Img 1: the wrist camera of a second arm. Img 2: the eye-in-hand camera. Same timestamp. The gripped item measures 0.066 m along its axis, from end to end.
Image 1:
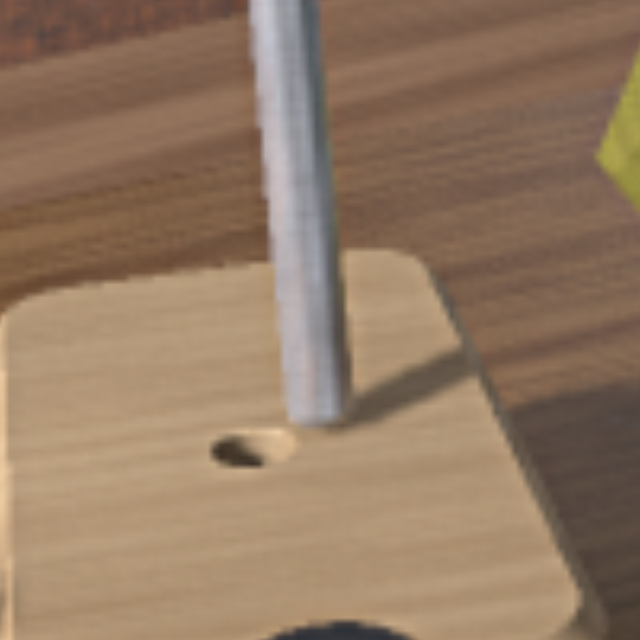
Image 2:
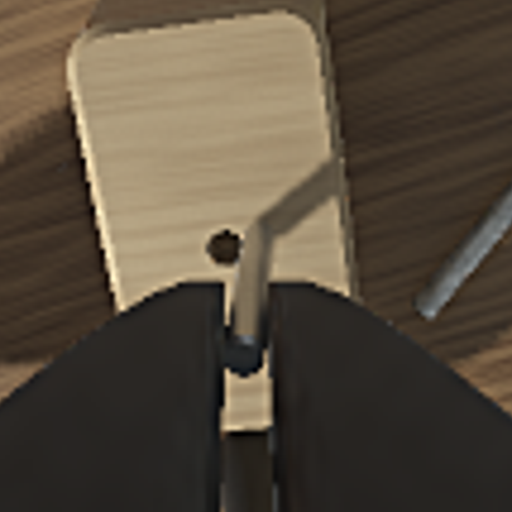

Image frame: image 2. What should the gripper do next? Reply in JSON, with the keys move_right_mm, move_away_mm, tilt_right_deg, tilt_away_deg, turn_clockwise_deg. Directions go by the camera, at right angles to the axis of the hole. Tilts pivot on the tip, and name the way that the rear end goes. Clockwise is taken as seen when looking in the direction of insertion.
{"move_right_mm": -5.8, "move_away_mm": 3.2, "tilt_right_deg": 2, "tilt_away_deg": 11, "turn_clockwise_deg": 0}
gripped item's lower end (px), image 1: (322, 422)
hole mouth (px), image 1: (253, 447)
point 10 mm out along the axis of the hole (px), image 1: (243, 339)
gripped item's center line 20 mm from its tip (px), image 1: (301, 195)
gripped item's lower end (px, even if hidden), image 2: (259, 236)
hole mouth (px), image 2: (226, 248)
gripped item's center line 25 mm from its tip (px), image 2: (254, 273)
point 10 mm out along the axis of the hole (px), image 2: (224, 273)
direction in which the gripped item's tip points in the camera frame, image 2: [0.04, -0.29, 0.96]
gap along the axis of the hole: 0.6 mm
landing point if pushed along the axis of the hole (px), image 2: (259, 235)
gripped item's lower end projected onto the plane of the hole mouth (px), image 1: (323, 428)
